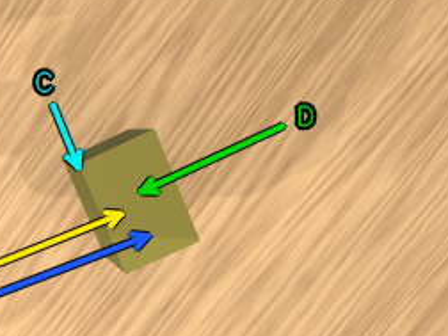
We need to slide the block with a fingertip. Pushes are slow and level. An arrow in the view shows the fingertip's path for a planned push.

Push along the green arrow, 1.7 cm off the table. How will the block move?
It slides along with almost no turn.
